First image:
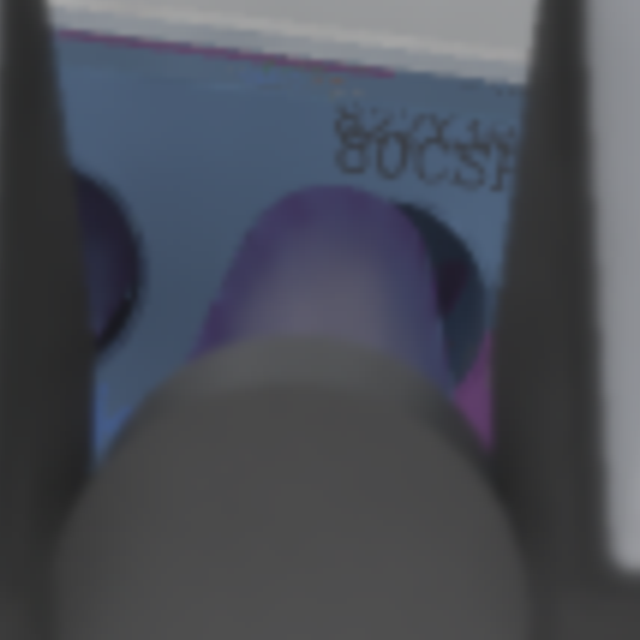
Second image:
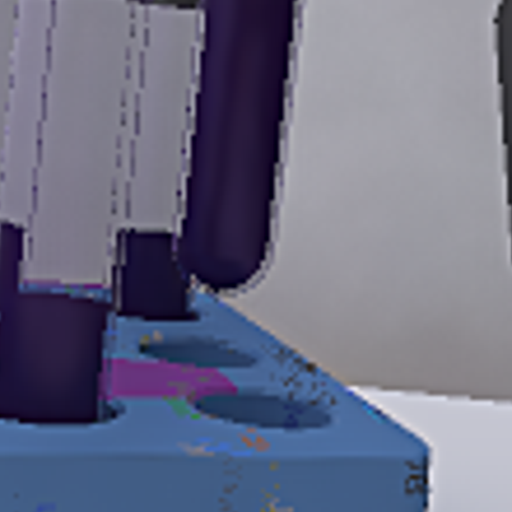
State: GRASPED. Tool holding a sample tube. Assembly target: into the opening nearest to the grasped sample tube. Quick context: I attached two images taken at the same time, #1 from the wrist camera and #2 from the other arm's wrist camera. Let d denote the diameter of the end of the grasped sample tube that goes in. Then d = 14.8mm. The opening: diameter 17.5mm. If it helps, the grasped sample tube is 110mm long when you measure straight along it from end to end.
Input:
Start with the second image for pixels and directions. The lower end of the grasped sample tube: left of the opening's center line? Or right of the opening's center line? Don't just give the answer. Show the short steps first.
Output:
Leading end at [218, 294], opening at [198, 350]
Gap along the axis ≈ 7.6 mm
Pushed straight in, it lands at [212, 345]
Its miss has a component of 13.8 px right
Scale that way ≈ 6.96 px/mm
Offset = 13.8 / 6.96 = 2.0 mm
Answer: right
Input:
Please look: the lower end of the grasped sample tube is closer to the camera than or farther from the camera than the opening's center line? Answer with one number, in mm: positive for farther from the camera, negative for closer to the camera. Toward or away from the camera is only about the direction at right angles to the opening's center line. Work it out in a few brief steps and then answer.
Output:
Leading end at [218, 294], opening at [198, 350]
Gap along the axis ≈ 7.6 mm
Pushed straight in, it lands at [212, 345]
Its miss has a component of 7.2 px farther from the camera
Scale that way ≈ 1.56 px/mm
Offset = 7.2 / 1.56 = 4.6 mm
Answer: 4.6
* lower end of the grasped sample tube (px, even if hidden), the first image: [333, 276]
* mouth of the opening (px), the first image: [376, 313]
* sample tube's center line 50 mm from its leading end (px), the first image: [320, 376]
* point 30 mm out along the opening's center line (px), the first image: [376, 370]
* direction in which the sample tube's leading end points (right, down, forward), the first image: [0.03, -0.26, 0.97]
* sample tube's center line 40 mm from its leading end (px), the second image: [249, 17]
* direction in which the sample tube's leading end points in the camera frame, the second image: [-0.11, 0.99, 0.11]
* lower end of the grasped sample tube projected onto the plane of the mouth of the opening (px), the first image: [334, 264]
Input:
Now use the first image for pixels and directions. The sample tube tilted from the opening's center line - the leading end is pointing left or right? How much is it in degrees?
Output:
0°
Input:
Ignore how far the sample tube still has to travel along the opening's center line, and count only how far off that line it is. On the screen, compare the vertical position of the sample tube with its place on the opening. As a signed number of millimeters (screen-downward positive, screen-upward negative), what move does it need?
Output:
+3.8 mm
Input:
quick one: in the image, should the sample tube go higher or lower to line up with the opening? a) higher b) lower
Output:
b
